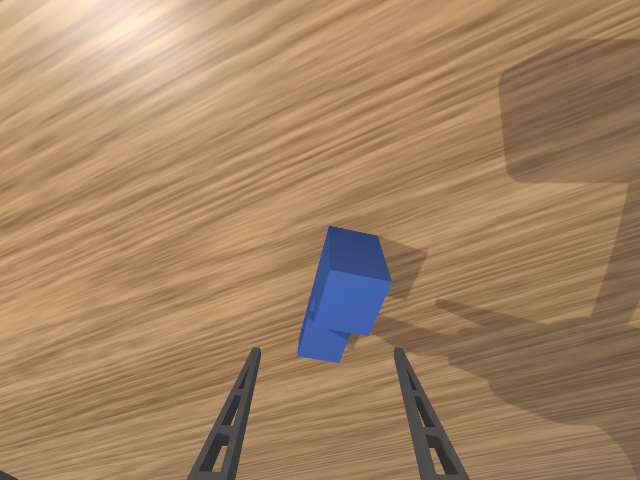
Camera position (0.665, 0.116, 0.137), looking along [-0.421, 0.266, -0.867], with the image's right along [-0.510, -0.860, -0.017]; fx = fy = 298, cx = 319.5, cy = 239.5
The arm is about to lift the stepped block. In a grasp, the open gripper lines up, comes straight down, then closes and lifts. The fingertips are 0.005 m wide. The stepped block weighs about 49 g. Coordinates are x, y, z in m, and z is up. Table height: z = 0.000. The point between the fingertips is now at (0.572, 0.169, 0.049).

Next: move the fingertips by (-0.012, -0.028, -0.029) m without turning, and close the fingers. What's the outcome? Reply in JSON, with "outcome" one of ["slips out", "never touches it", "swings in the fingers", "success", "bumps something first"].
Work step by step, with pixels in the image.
Open fingertips: (329, 299) and (443, 299)
Their height above the table: 0.020 m
Way in: a finger hits the stepped block at (324, 322).
Answer: {"outcome": "bumps something first"}
